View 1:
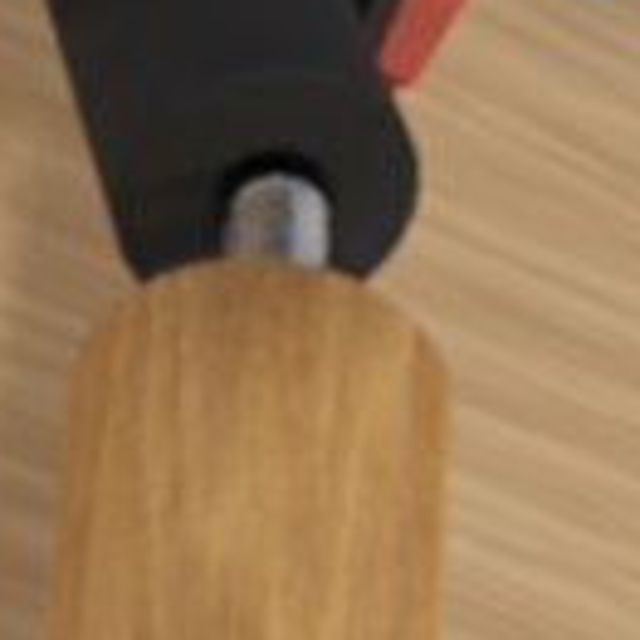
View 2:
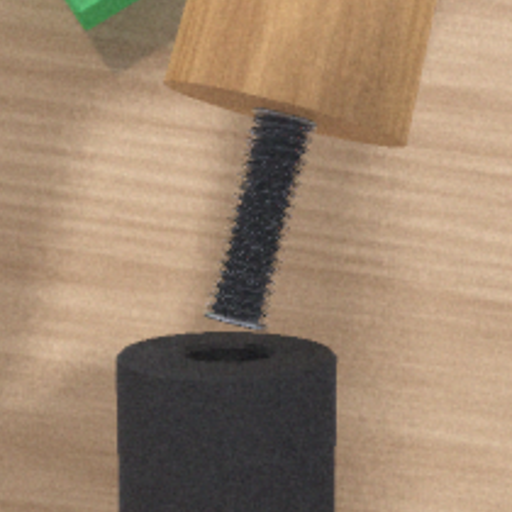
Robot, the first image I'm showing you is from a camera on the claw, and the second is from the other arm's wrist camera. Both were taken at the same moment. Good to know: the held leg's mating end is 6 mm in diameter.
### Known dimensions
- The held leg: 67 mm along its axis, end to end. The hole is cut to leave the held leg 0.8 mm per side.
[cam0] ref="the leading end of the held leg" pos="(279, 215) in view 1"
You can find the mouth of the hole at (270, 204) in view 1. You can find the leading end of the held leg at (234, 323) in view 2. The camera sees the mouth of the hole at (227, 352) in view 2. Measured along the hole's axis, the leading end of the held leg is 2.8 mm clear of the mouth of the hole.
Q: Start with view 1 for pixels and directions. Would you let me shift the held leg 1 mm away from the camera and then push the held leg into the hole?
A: Not yet. Tilt the held leg's back end 15 degrees right and 5 degrees away from the camera, pivoting on its leading end. Then make that move, and push it straight in.
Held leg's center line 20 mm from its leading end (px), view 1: (260, 432)
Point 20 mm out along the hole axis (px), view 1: (347, 413)
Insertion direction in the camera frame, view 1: [-0.26, -0.65, 0.71]
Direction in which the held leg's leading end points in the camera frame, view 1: [0.00, -0.66, 0.75]
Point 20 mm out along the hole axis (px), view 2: (226, 121)
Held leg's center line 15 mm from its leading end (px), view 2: (276, 153)
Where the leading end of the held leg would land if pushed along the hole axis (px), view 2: (234, 354)
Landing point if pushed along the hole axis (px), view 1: (269, 188)
